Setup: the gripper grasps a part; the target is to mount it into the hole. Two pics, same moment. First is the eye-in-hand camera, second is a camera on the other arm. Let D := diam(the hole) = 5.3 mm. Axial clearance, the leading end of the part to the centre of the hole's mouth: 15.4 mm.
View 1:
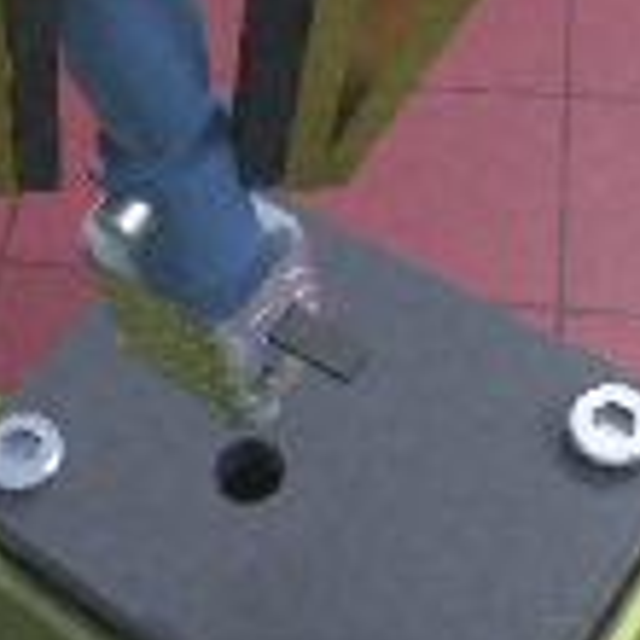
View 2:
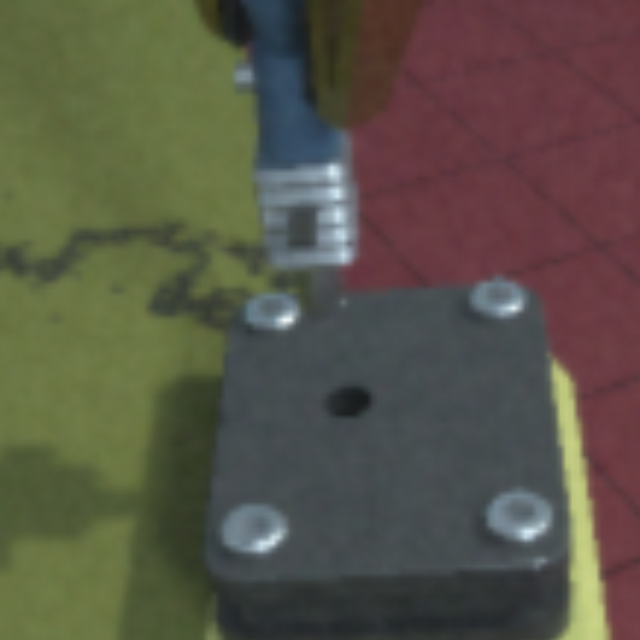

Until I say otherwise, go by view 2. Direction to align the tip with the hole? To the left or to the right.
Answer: right
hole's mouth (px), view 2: (347, 400)
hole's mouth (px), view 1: (247, 470)
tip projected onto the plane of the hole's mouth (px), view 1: (268, 501)
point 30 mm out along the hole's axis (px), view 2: (322, 173)
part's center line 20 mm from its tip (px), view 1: (194, 238)
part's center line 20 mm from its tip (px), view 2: (300, 140)
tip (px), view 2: (322, 306)
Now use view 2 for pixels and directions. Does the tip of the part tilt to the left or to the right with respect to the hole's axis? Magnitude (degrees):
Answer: right, 1°
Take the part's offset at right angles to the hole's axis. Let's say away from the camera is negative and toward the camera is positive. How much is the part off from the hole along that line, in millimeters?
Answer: +2.8 mm
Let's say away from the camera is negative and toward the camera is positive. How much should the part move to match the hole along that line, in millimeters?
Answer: -2.8 mm
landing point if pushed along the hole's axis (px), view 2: (335, 417)
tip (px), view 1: (243, 401)
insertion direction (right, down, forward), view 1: [0.18, 0.63, 0.76]
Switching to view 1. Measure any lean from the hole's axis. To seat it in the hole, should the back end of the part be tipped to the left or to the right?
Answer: right
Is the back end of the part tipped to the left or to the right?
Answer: left
